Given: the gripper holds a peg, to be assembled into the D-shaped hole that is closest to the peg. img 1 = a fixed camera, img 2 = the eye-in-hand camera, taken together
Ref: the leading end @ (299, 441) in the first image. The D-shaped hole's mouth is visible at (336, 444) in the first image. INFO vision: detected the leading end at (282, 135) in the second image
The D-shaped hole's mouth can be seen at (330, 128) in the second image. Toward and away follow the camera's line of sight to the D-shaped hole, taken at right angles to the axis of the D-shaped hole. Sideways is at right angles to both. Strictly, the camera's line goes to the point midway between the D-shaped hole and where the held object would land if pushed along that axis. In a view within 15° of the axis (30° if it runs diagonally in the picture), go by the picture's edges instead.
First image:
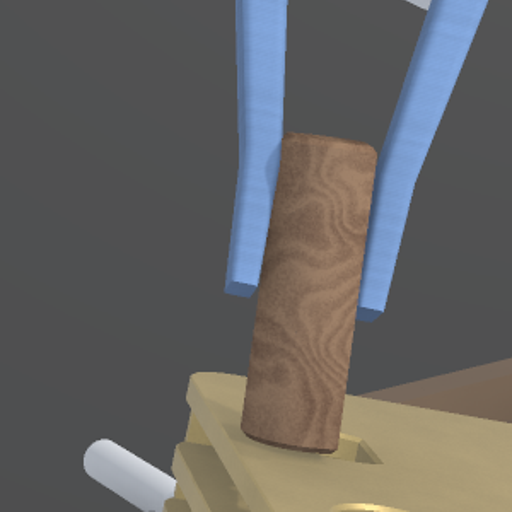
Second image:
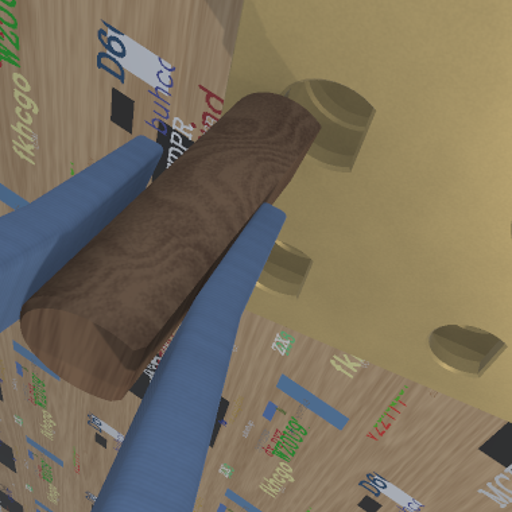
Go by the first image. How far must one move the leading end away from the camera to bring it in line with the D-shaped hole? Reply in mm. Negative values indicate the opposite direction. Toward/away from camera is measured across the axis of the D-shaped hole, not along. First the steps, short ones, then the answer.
The first image: leading end at (299, 441), D-shaped hole at (336, 444)
The second image: leading end at (282, 135), D-shaped hole at (330, 128)
Let g be the gap along the axis, d the offset away from the first image's camera, and s the offset to the right in the first image
s ≈ -7.6 mm
In the first image it looks -1.0 mm out along the axis: 0.98 g + 0.2 d = -1.0
In the second image it looks 7.2 mm out along the axis: 0.7 g - 0.71 d + 0.06 s = 7.2
Solving: g = 1.0 mm, d = -9.8 mm
So: +9.8
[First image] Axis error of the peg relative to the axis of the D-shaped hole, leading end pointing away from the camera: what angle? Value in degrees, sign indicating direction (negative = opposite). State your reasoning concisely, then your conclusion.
If it were straight, the peg would be seen about 78° from end-on
It's seen about 80° from end-on
Its rear end leans 80 - 78 = 2° farther from the camera, so its leading end points closer to the camera
So: -2
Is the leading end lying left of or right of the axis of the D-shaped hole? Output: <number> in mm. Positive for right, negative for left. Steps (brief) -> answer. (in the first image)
Leading end at (299, 441), D-shaped hole at (336, 444)
Gap along the axis ≈ 1.0 mm
Pushed straight in, it lands at (298, 446)
Its miss has a component of 37.2 px left
Scale that way ≈ 4.89 px/mm
Offset = 37.2 / 4.89 = 7.6 mm
So: -7.6
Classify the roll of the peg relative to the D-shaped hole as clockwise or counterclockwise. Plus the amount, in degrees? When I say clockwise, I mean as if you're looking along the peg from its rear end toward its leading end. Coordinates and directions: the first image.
7° clockwise
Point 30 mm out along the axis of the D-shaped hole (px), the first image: (365, 302)
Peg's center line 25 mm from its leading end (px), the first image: (315, 318)
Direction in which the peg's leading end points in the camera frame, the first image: [-0.14, 0.99, -0.07]
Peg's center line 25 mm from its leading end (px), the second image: (221, 205)
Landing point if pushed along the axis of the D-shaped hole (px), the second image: (283, 133)
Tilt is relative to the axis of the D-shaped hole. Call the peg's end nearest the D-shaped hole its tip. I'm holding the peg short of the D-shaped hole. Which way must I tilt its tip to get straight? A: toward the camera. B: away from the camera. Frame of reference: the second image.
A
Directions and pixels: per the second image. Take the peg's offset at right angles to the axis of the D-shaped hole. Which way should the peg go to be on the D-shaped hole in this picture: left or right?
right
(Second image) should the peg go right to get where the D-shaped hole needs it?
yes
